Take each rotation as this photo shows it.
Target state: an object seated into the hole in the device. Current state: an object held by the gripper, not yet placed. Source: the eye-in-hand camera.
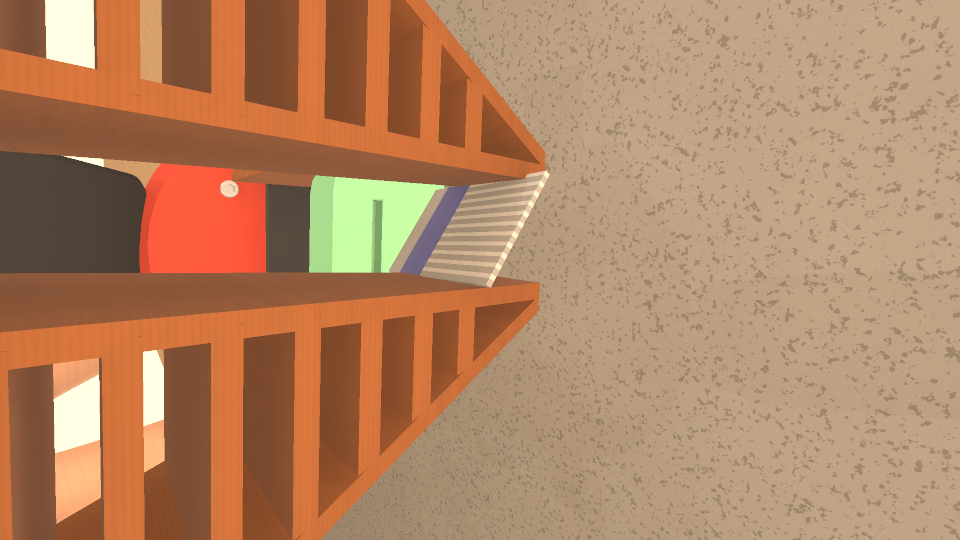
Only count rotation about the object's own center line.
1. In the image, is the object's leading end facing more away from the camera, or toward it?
away
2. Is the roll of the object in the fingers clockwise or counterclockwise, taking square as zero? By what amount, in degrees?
clockwise, 31°
